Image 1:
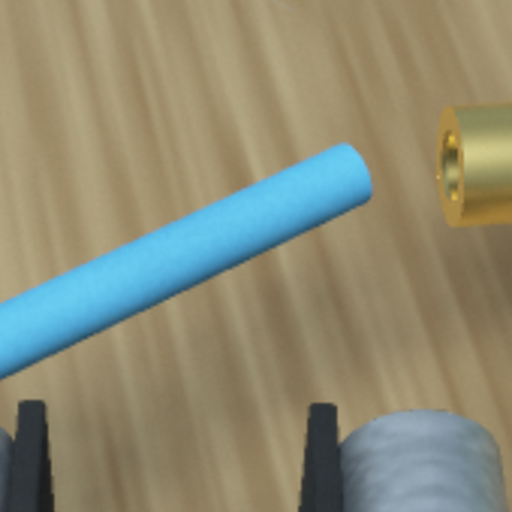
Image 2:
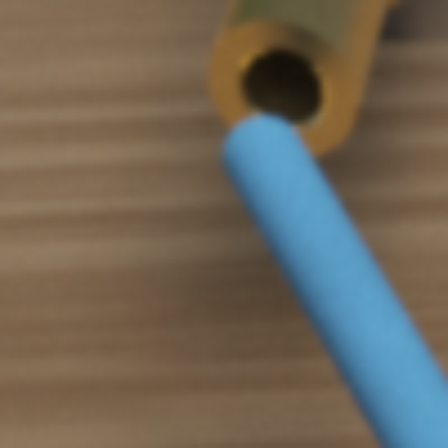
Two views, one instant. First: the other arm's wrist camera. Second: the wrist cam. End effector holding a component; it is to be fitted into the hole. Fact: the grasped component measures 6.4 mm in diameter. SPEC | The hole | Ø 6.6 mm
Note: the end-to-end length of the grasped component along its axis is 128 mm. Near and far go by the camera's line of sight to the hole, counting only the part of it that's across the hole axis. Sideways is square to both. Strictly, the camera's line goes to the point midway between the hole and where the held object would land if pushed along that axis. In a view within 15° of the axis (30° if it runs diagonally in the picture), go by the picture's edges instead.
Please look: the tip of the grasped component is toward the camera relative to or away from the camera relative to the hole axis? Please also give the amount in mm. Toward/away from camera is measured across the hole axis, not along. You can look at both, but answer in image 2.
0.0 mm
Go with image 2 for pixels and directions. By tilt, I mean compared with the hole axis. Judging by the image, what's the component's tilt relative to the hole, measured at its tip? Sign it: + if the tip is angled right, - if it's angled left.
-24°
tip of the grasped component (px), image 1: (353, 173)
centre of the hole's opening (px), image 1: (450, 166)
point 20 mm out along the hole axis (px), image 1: (250, 180)
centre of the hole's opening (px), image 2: (283, 90)
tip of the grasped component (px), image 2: (262, 155)
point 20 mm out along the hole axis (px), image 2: (239, 228)
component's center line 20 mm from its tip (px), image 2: (340, 289)
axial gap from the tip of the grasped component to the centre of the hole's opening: 9.8 mm
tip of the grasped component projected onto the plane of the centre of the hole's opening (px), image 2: (283, 90)
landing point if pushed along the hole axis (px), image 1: (450, 167)
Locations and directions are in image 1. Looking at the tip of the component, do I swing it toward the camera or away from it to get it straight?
Toward
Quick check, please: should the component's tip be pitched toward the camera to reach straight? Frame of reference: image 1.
Yes
